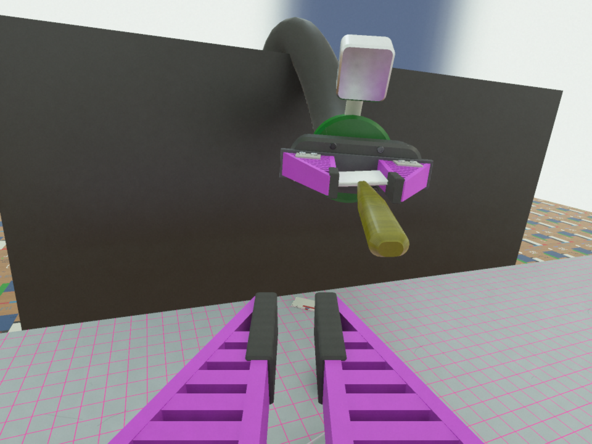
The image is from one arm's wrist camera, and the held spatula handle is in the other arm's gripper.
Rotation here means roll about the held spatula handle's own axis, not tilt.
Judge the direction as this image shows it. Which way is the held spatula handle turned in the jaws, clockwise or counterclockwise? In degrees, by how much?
7° counterclockwise
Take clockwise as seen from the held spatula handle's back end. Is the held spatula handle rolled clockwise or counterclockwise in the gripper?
clockwise
